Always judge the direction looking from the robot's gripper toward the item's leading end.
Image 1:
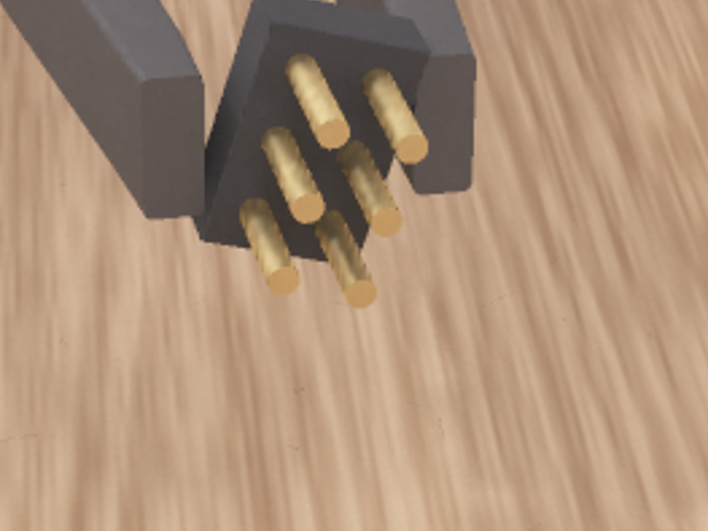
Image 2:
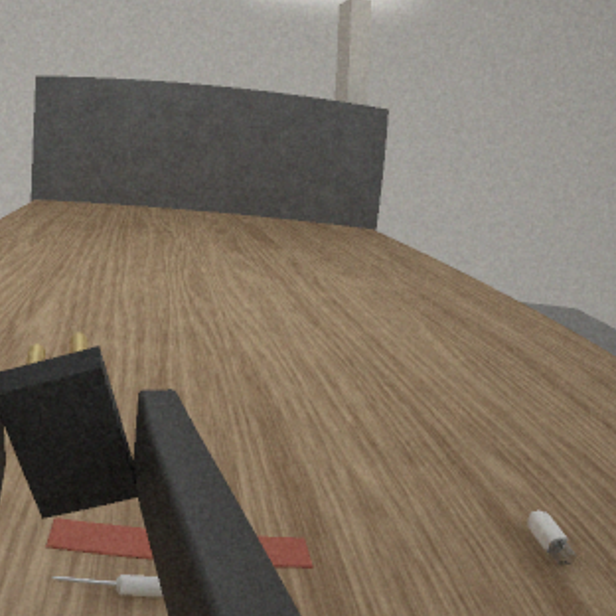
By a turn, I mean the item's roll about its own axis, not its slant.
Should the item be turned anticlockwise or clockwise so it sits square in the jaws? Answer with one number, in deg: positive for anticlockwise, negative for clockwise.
-17
